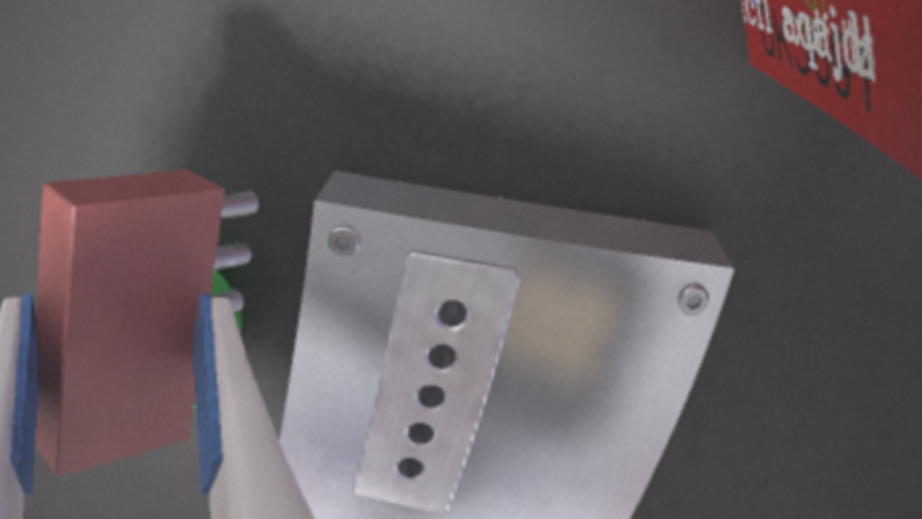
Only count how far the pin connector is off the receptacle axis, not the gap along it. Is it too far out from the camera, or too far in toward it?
Too far in toward the camera, 9.2 mm.
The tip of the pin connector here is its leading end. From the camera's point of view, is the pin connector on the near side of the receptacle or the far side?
The near side.
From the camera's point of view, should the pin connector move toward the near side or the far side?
Toward the far side.
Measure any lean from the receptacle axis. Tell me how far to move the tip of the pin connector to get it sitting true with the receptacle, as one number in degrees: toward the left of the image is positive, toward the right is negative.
33°
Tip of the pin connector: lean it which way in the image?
Left
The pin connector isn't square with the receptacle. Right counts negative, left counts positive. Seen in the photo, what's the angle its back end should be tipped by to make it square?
-33°
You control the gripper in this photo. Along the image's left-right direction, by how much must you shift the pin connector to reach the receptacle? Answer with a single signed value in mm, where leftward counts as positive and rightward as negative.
-35.0 mm
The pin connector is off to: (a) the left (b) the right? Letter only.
a
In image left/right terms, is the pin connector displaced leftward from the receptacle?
Yes
